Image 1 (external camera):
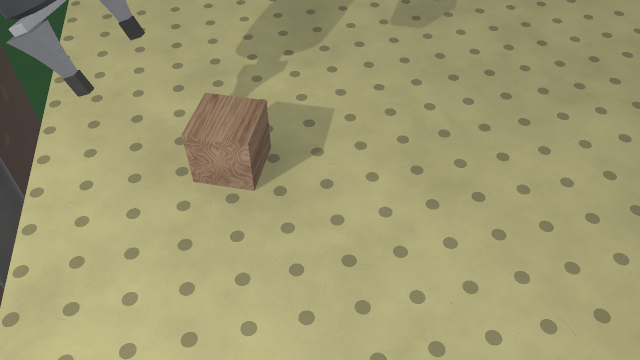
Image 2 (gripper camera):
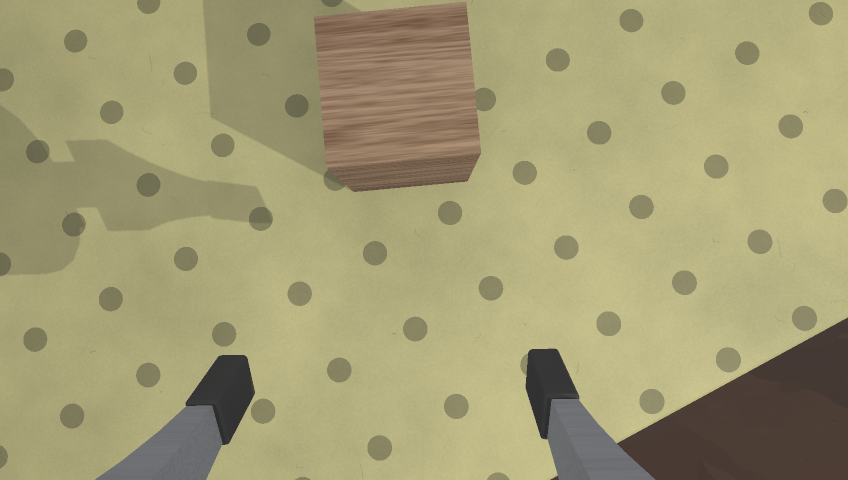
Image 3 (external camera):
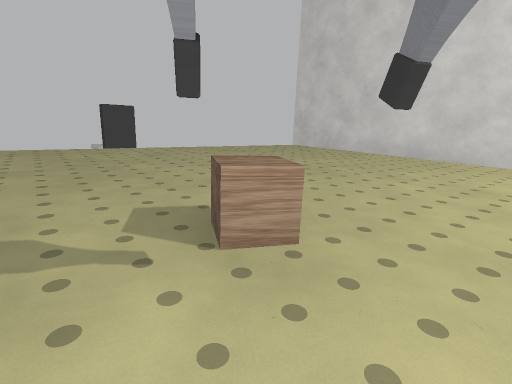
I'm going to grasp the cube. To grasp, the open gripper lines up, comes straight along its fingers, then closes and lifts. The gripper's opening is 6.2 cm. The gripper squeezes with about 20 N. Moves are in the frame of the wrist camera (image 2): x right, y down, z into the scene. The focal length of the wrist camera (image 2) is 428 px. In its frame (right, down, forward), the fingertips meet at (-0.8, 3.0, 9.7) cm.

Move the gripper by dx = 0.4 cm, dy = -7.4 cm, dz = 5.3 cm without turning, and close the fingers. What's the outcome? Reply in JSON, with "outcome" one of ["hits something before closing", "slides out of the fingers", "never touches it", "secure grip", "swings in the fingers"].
{"outcome": "secure grip"}

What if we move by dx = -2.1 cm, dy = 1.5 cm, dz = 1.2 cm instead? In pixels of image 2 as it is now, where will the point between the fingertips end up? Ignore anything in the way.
(310, 416)

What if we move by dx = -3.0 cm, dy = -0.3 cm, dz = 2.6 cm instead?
(290, 332)

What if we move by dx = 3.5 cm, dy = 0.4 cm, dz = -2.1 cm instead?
(575, 432)
